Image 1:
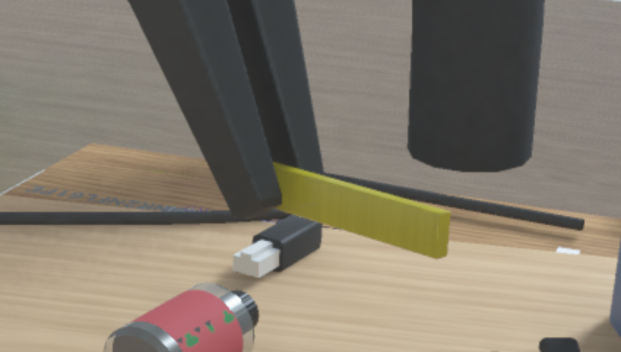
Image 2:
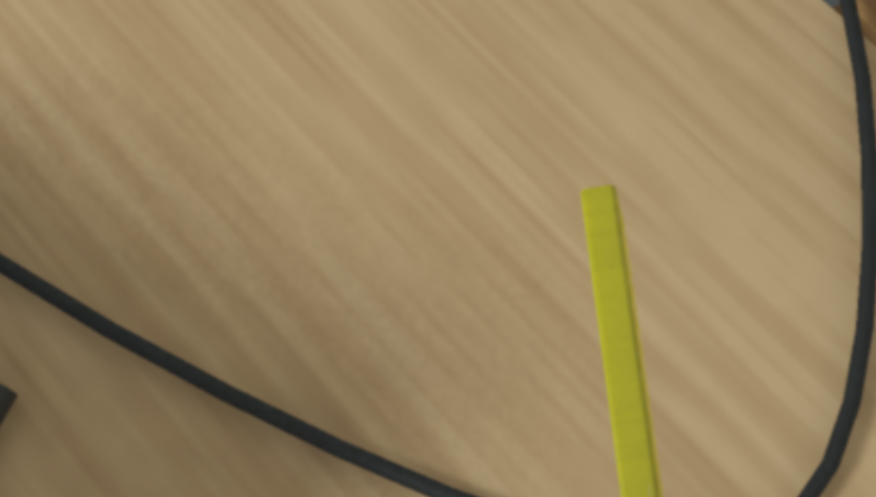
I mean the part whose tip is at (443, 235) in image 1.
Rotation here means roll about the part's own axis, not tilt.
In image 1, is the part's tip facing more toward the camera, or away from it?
Toward
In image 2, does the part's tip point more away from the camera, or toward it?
Away
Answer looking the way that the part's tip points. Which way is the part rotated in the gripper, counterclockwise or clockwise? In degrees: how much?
5 degrees counterclockwise
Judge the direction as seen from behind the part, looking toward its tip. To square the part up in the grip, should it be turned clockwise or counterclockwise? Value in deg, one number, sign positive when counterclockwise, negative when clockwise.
-5
